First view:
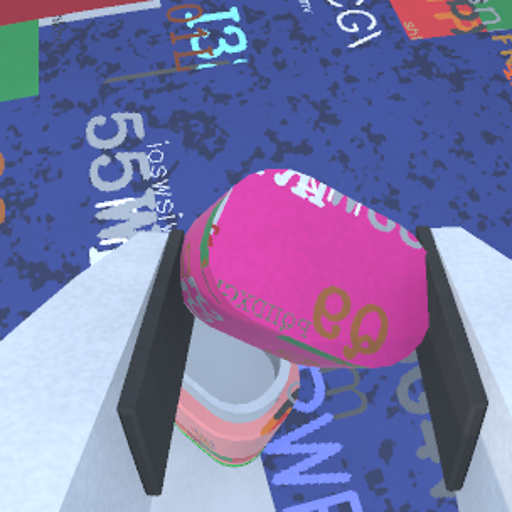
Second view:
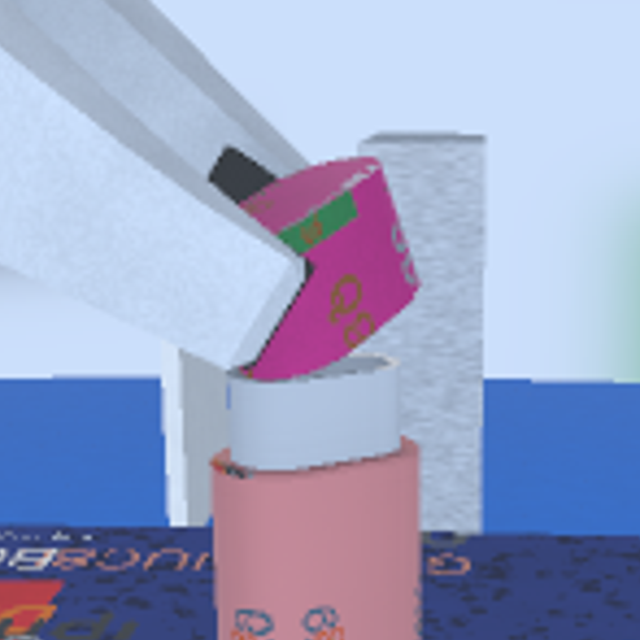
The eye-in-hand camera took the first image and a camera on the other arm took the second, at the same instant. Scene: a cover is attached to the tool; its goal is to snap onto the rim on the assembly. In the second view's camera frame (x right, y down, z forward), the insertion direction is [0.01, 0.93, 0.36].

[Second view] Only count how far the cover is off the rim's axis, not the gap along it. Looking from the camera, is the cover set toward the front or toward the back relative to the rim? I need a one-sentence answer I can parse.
It is set toward the front.
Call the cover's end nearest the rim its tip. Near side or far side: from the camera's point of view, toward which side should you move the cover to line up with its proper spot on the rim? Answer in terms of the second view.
Far side
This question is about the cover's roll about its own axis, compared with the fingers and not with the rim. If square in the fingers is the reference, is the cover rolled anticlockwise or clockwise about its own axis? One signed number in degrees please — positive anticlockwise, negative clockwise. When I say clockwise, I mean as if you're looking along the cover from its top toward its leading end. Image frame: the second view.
-23
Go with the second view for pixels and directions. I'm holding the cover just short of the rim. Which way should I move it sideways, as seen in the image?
Left.
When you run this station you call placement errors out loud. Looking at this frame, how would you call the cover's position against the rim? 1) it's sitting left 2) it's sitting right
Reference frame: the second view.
2
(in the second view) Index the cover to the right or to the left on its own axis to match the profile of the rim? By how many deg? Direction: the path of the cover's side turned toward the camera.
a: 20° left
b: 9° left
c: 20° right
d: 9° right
a
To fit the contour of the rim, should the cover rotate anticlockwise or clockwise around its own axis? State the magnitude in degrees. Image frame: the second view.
20° clockwise
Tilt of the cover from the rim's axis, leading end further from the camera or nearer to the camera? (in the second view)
further
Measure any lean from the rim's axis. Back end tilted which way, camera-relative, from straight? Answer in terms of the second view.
Toward the camera.
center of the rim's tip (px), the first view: (210, 339)
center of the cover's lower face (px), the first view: (274, 287)
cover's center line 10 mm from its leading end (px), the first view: (303, 278)
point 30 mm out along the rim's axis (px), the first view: (203, 262)
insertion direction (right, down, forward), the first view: [-0.10, 0.55, 0.83]
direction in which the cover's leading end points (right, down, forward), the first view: [-0.38, 0.32, 0.87]
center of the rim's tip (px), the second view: (314, 366)
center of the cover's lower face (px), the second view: (331, 327)
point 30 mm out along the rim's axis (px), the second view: (311, 149)
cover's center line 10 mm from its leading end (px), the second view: (307, 258)
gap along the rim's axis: 7.3 mm
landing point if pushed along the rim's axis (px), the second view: (332, 382)
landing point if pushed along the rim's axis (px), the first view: (270, 303)
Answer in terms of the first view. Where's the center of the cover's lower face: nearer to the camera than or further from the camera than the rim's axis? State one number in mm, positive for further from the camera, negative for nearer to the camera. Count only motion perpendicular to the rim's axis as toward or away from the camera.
6.3
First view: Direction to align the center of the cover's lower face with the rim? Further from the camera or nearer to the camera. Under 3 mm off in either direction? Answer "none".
nearer
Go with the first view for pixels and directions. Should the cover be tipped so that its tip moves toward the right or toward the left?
Its tip should move toward the right.
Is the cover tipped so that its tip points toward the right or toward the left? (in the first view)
Its tip points toward the left.
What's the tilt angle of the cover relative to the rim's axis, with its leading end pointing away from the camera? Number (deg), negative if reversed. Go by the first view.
12
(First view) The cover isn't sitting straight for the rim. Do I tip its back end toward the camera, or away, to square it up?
Away
